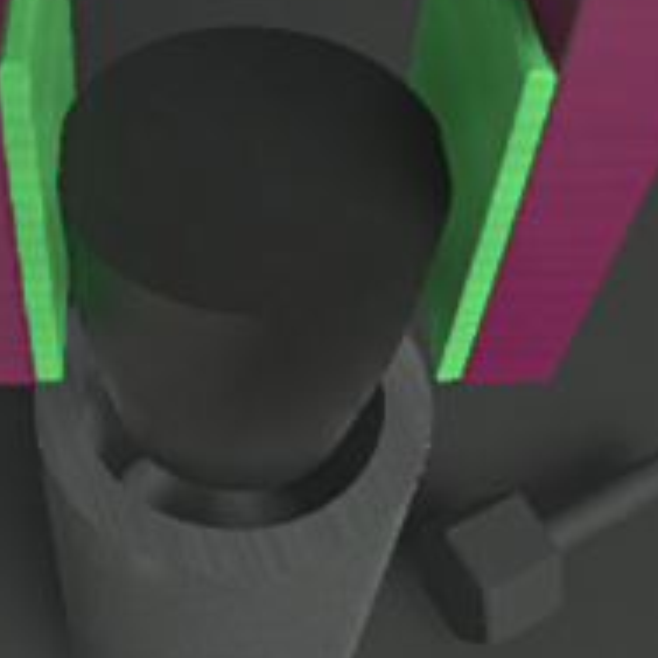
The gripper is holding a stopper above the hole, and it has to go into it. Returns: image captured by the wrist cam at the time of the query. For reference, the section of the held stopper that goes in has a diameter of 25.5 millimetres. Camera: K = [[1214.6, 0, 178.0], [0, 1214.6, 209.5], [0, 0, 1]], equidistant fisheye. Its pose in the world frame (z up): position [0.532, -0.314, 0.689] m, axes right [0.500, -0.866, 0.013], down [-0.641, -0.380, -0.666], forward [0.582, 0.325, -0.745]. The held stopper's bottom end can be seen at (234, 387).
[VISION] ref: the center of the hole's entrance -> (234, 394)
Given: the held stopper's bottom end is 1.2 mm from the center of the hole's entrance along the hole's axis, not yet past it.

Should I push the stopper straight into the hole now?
Yes. It's lined up and straight, so guide it straight in.
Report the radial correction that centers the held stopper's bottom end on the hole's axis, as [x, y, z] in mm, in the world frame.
[0.0, 0.0, 0.0]
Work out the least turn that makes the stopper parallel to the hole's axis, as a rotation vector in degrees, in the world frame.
[0, 0, 0]
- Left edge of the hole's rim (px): (84, 380)
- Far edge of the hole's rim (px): (245, 276)
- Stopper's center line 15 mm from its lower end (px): (244, 276)
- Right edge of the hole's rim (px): (385, 407)
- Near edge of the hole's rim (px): (221, 529)
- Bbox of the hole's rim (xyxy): [83, 276, 385, 530]
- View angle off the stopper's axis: 34 degrees
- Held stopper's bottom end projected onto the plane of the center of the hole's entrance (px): (234, 394)
